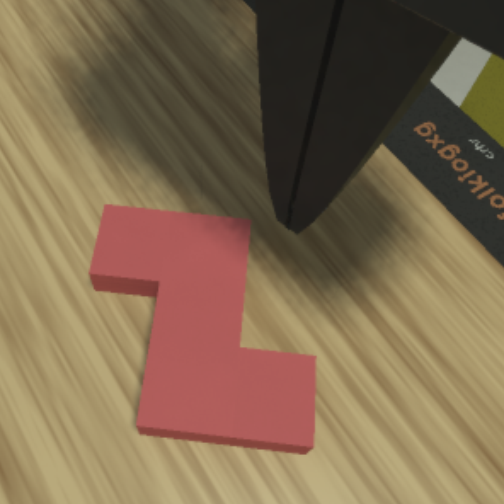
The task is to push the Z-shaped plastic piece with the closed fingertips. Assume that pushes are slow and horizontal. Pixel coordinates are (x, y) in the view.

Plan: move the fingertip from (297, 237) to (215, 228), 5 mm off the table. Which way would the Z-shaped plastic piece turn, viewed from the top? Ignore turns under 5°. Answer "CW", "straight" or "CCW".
CCW
